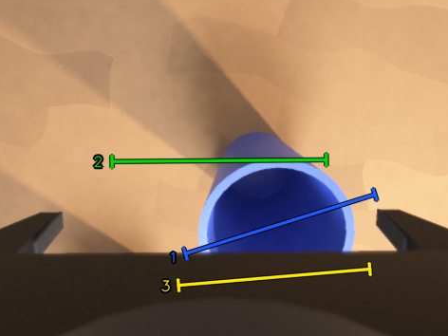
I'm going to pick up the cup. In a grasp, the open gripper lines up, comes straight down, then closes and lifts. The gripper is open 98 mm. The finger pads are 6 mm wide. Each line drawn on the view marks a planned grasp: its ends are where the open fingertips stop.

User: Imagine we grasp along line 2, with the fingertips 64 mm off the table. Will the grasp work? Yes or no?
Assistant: No
